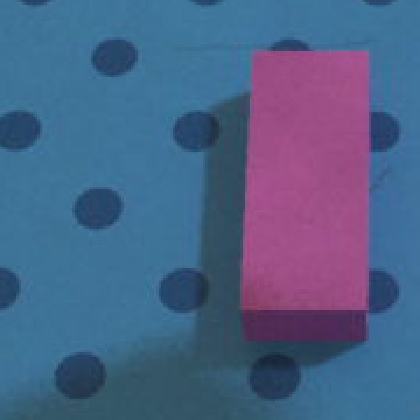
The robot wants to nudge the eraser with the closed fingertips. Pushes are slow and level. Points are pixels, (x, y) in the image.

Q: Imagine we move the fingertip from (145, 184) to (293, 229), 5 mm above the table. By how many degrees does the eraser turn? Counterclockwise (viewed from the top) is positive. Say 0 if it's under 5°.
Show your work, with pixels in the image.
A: In the image, it goes mostly right.
The center of mass is at (308, 192).
The push's line passes below the center of mass.
Pushing right, below the center of mass, turns it counterclockwise.
Answer: 19
